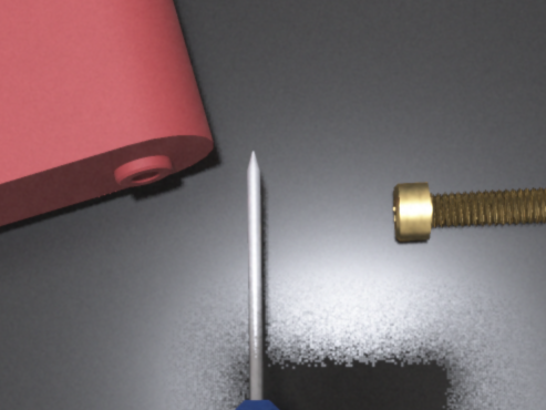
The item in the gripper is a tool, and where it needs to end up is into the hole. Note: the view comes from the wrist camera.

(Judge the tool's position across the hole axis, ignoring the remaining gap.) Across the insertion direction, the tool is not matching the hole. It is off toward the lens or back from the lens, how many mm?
Toward the lens, 2.1 mm.
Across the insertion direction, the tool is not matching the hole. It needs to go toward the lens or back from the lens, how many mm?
Back from the lens, 2.1 mm.
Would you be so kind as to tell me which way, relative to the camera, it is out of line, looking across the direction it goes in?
Toward the camera
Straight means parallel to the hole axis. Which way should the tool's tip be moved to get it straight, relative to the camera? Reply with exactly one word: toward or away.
away
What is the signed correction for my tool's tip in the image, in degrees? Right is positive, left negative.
-15°
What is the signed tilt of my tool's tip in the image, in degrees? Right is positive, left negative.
15°
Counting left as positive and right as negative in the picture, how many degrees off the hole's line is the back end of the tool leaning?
15°
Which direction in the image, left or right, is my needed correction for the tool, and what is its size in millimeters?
Left, 17.0 mm
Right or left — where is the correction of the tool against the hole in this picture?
Left
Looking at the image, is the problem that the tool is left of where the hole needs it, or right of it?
It's right of it.
